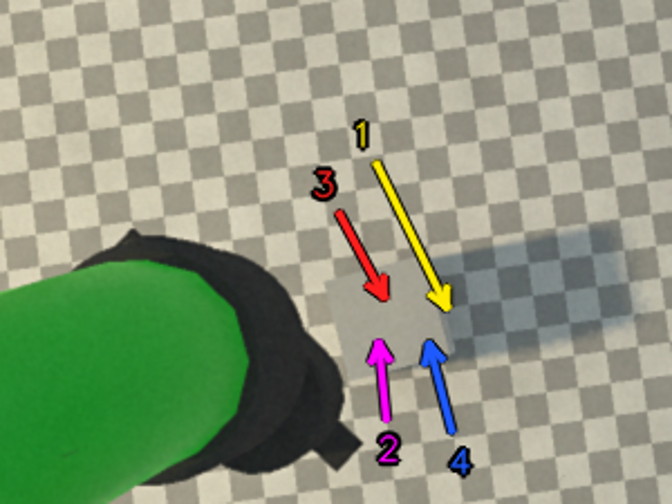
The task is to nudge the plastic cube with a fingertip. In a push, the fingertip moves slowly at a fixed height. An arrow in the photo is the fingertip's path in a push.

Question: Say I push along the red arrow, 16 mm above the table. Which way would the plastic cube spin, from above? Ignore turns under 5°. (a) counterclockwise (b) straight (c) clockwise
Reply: b
